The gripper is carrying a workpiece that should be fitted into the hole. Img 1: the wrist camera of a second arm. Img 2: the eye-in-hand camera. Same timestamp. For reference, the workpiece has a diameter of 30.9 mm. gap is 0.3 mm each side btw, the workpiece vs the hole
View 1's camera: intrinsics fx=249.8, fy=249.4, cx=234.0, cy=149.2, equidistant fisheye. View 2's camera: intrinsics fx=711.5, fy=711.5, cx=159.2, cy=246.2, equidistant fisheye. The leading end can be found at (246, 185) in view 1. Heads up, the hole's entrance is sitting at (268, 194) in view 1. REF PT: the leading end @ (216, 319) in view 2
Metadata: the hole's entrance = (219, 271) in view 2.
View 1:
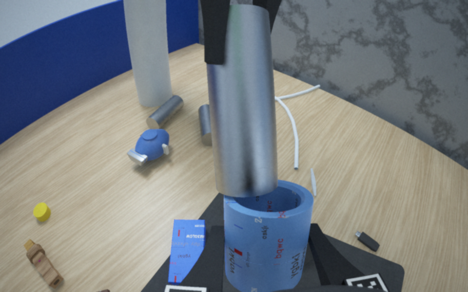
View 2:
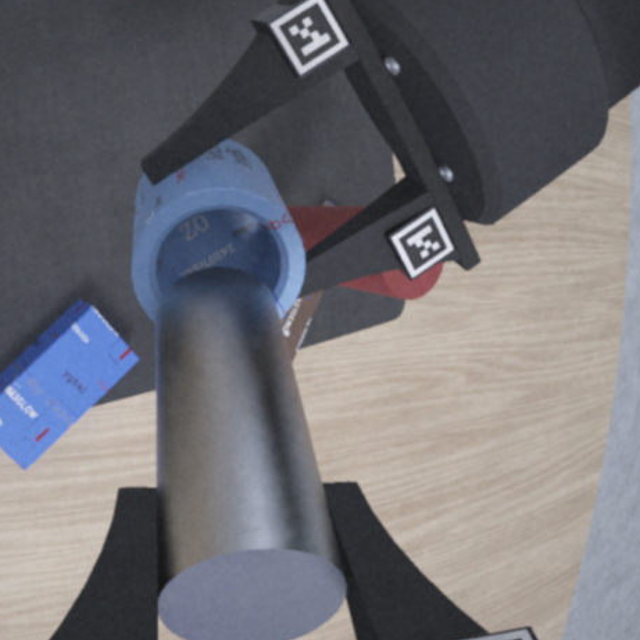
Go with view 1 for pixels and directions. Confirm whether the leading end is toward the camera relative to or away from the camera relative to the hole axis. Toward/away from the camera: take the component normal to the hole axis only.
Away

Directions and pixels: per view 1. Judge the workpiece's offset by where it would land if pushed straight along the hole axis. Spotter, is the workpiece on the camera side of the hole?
No

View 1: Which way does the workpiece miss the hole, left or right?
left

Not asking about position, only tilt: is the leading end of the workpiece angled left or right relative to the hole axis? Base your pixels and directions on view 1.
Right

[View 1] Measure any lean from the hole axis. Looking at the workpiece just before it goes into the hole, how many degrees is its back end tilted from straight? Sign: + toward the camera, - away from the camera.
-2°

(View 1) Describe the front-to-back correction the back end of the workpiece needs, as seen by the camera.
Leaning toward the camera

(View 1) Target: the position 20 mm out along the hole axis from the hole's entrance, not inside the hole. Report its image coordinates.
(270, 154)

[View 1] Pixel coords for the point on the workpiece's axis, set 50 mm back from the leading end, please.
(240, 83)

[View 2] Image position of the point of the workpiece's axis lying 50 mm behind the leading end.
(235, 462)

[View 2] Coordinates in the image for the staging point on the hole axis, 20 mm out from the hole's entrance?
(227, 310)

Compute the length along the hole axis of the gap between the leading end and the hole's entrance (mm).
2 mm

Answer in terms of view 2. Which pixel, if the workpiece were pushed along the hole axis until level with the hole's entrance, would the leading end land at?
(216, 315)

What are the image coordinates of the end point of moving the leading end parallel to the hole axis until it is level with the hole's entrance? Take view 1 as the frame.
(246, 189)

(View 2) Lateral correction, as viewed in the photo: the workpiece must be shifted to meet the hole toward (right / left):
Right

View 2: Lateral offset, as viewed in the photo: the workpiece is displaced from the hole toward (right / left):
Left

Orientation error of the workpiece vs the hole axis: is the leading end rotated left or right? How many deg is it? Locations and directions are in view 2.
Right, 1 degree
